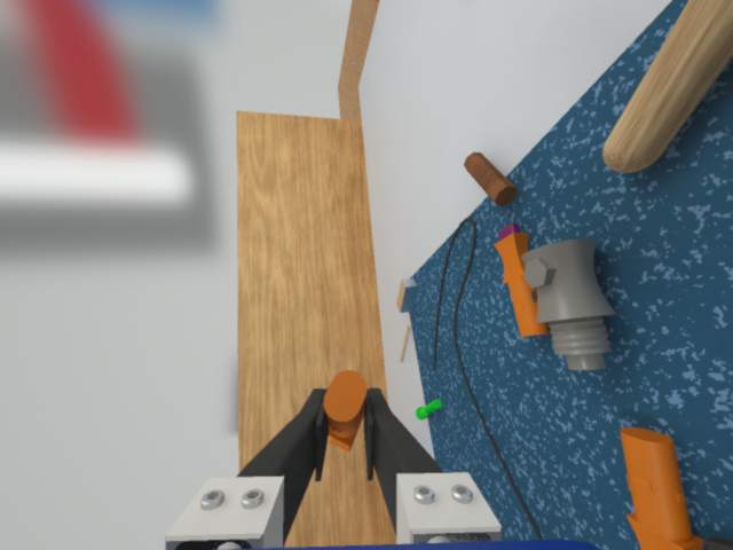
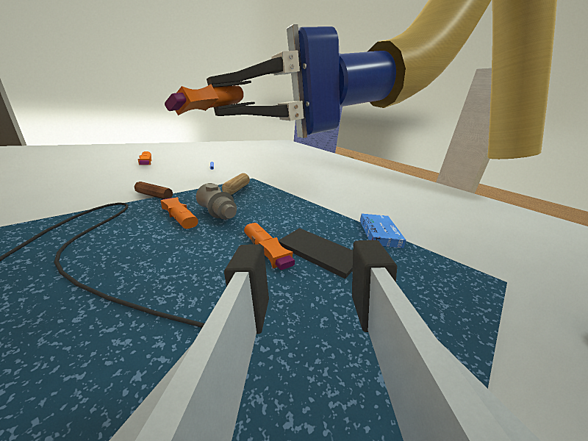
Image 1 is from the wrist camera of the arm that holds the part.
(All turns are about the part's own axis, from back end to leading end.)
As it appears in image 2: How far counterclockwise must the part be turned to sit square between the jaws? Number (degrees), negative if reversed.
-24
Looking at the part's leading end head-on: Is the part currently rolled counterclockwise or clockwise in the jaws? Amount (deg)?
counterclockwise, 24 deg
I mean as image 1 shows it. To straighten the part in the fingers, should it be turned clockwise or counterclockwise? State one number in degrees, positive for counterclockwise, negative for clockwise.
24
